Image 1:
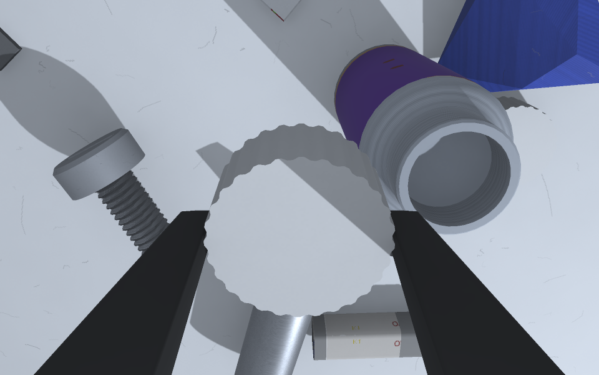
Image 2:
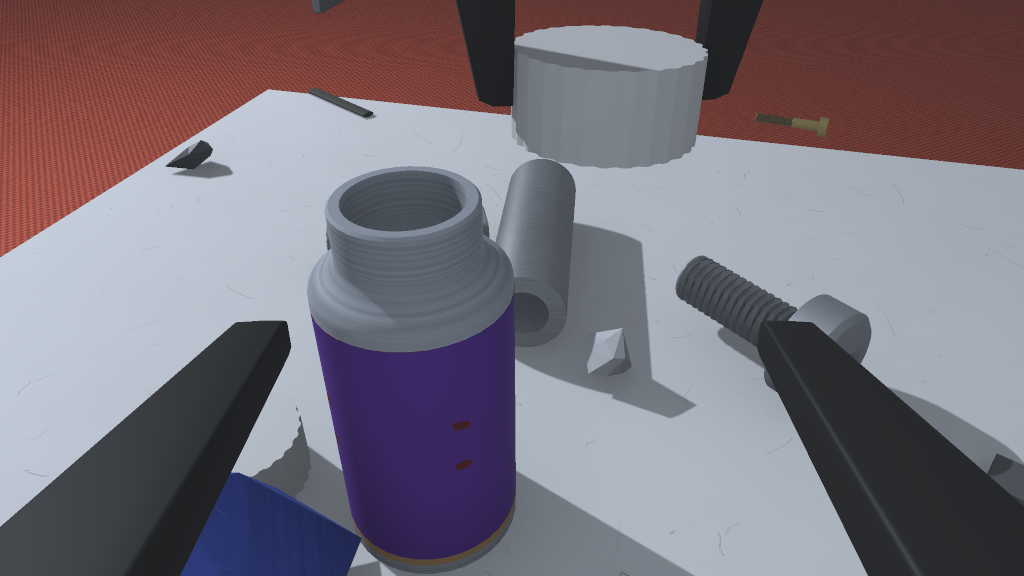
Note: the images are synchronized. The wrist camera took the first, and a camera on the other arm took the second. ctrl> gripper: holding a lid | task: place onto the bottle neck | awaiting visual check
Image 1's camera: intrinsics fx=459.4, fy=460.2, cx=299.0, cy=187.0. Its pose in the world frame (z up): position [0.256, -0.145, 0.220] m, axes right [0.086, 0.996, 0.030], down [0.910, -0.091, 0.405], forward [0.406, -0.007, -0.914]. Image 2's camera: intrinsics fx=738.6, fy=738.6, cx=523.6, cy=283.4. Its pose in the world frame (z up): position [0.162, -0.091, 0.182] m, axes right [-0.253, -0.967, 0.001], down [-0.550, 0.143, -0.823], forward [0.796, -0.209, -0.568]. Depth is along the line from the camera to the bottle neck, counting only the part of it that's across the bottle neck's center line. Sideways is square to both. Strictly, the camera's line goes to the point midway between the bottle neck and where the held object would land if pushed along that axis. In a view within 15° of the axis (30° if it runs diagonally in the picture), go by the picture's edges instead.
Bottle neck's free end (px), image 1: (459,181)
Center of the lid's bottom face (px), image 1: (299,200)
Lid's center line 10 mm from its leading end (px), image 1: (299,222)
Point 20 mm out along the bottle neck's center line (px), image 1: (488,214)
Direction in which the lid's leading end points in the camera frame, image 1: [0.00, -0.46, 0.89]
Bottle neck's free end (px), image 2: (403,198)
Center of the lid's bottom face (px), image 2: (602,134)
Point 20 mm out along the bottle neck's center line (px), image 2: (395,113)
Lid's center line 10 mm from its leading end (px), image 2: (605,89)
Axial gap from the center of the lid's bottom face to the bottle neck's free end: 13 mm
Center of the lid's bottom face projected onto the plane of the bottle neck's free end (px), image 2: (598,184)
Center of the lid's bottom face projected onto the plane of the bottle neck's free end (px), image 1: (298,181)

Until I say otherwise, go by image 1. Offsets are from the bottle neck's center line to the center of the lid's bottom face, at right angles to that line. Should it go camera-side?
No.

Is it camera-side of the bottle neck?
Yes.

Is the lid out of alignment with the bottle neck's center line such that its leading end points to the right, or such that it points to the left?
Right

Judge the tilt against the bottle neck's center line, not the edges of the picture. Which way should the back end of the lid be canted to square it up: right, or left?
It should be canted right.

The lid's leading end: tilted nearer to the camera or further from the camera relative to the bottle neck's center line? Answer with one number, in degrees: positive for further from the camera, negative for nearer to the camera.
-2
